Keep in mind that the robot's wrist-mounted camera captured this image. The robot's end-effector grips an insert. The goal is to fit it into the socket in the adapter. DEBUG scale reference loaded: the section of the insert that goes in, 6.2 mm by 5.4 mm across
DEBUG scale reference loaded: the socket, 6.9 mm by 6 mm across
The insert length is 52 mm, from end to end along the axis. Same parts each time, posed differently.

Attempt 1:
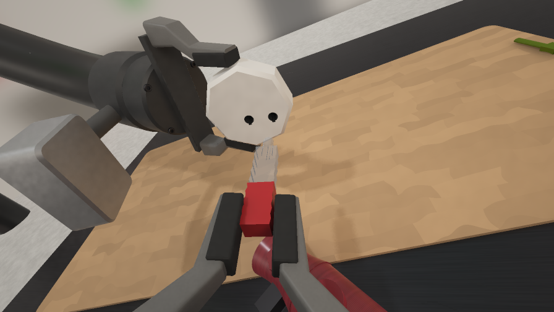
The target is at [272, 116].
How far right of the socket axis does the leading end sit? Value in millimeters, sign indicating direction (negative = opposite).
-1
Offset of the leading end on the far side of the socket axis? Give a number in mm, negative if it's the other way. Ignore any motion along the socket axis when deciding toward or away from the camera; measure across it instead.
+1
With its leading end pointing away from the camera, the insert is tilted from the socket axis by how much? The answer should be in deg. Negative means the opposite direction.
0
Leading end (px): [268, 141]
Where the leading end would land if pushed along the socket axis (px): [271, 117]

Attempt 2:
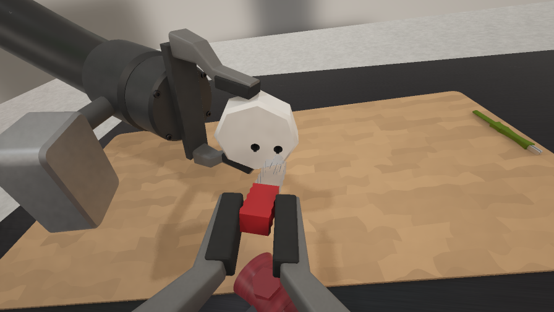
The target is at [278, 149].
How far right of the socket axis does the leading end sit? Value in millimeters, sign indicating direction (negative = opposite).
+1
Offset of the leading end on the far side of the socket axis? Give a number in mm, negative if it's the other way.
-10
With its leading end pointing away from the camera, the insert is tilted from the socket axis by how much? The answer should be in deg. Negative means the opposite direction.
+15
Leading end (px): [278, 159]
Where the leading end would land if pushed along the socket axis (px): [279, 137]

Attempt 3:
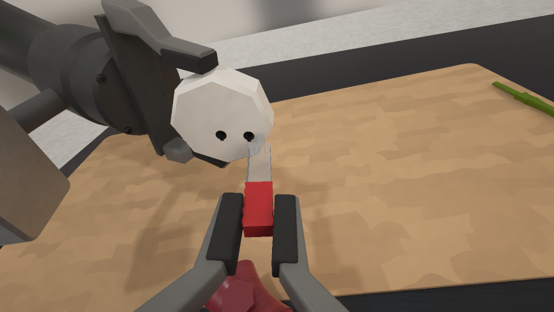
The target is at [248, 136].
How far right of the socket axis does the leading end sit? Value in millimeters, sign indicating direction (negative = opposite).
+6
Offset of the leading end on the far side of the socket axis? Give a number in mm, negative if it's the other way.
-3
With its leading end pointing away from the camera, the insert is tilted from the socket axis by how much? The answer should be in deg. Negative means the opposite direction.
-2
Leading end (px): [260, 136]
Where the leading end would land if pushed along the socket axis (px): [260, 133]

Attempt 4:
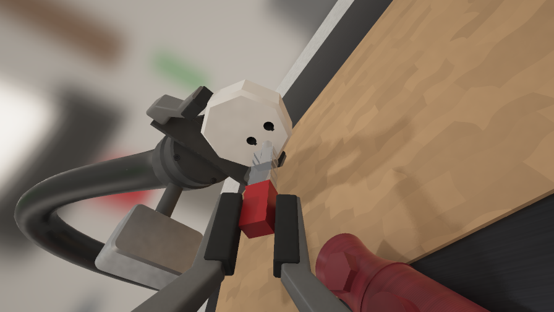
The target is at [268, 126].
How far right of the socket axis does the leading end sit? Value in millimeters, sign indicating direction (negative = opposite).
+1
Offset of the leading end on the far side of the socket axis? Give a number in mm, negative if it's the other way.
+4
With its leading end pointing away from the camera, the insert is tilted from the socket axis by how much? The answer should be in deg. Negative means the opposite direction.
+2
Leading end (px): [267, 144]
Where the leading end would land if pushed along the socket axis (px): [269, 132]

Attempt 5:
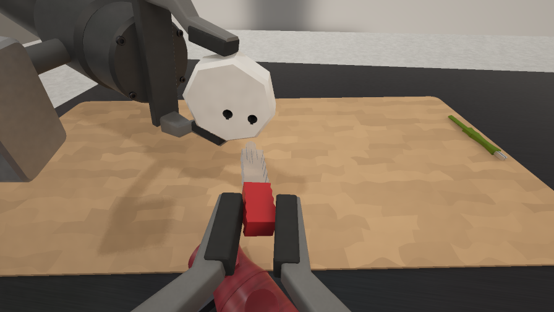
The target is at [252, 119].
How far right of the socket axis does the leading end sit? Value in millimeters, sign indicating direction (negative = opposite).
+2
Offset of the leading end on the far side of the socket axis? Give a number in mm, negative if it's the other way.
+2
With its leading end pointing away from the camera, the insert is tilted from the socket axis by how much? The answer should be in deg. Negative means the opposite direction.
+6
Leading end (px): [250, 145]
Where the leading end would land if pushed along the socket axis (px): [255, 122]

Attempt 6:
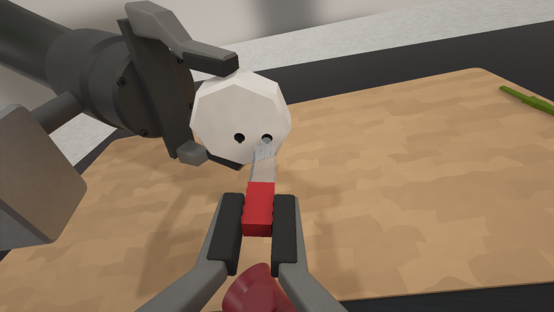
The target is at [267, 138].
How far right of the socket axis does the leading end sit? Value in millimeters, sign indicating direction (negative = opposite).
0
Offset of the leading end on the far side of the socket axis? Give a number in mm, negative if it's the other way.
0
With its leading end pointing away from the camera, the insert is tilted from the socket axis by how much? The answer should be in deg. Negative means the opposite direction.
0
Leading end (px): [266, 141]
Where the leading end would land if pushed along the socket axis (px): [267, 138]

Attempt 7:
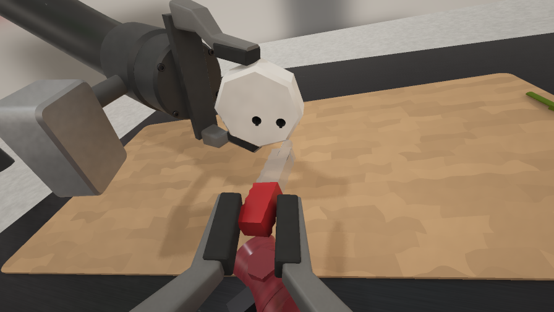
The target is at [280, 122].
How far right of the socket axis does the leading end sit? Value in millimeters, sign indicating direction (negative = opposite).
+6
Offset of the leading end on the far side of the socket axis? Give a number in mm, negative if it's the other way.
-2
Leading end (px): [288, 143]
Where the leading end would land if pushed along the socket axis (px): [291, 121]

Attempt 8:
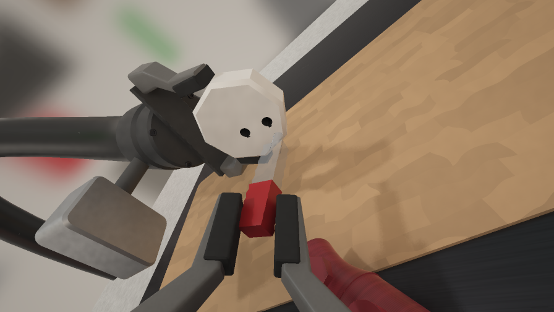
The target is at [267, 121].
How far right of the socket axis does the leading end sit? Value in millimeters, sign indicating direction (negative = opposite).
+7
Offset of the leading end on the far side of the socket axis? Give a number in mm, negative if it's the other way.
0
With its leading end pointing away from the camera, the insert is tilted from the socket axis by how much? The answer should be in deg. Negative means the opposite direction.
-6
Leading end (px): [278, 135]
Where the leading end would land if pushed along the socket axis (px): [279, 123]
